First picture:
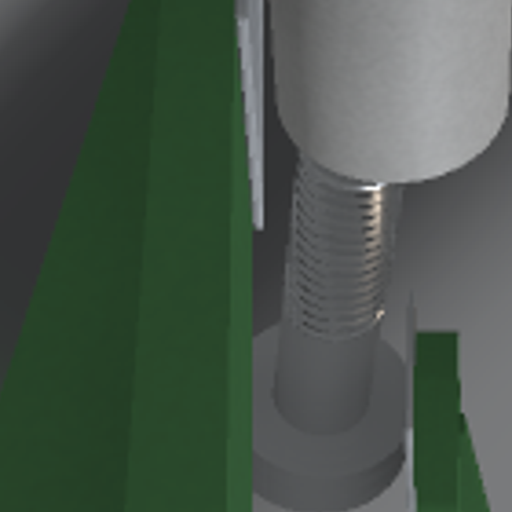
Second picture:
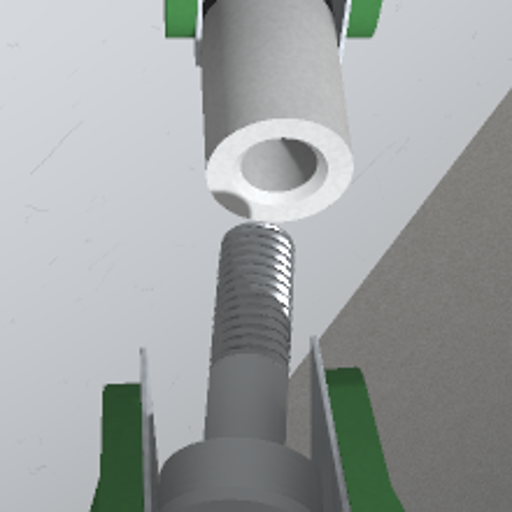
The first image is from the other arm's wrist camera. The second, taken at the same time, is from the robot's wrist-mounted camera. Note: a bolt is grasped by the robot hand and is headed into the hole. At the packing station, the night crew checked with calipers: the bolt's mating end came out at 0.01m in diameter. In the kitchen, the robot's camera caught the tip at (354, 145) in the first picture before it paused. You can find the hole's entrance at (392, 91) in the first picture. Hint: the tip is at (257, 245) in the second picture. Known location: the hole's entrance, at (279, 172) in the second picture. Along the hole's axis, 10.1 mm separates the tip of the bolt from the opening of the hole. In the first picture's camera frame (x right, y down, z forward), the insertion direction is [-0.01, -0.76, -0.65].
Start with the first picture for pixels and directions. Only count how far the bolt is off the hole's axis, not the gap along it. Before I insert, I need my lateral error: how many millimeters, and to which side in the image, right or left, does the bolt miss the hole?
3.4 mm, left
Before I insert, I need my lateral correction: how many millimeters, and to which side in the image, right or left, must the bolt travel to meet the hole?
3.4 mm, right
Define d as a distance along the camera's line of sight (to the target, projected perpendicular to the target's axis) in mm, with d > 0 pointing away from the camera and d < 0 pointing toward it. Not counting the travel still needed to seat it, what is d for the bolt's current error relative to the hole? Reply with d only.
2.9
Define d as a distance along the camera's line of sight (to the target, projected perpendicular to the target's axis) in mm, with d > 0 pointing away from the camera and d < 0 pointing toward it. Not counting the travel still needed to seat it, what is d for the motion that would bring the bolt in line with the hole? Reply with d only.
-2.9
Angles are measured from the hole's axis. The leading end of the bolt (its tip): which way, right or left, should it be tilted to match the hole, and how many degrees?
Left, 6.3°
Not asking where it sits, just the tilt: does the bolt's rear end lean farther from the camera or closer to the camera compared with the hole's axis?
Closer
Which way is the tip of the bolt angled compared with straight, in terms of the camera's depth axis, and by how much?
Away from the camera, 1.6°
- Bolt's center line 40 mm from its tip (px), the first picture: (318, 413)
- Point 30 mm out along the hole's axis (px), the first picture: (395, 307)
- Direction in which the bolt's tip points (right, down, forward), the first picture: [0.10, -0.77, -0.62]
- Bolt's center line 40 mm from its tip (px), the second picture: (239, 507)
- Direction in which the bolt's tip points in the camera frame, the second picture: [0.07, -0.82, 0.57]
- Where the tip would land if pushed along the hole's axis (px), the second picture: (253, 188)
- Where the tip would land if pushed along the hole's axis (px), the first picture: (352, 67)
